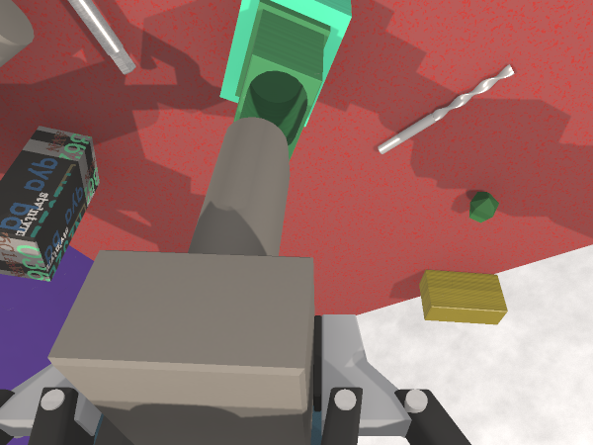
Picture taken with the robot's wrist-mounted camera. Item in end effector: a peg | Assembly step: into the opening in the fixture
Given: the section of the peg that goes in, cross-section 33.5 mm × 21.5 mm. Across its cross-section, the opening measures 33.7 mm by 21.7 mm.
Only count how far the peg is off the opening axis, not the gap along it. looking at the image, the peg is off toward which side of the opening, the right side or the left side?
the left side
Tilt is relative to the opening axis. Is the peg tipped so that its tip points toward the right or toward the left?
Its tip points toward the right.
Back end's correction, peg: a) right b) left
a
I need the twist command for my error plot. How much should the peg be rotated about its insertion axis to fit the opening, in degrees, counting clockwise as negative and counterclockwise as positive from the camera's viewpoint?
-22°
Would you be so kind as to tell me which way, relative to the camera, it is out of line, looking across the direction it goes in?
Away from the camera
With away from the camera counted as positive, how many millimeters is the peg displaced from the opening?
6.5 mm
